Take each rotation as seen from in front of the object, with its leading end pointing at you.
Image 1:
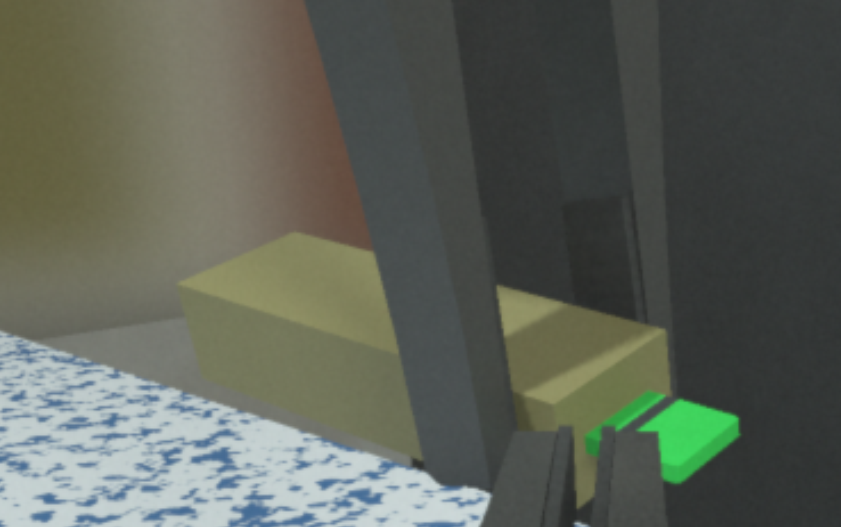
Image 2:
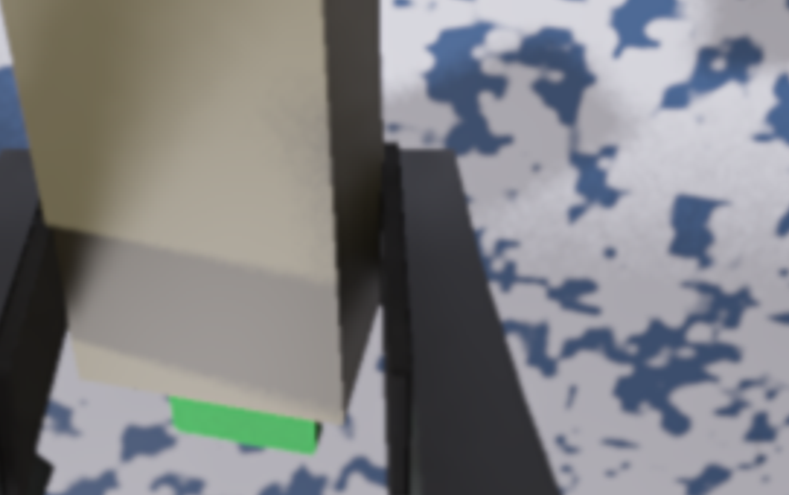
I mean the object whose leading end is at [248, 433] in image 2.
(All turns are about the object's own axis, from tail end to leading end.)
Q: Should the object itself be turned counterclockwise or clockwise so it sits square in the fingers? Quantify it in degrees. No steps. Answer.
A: Clockwise, 14°
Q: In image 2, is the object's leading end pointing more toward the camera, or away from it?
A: Away
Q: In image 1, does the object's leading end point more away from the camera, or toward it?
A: Toward
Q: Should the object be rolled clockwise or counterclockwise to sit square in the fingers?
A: Clockwise
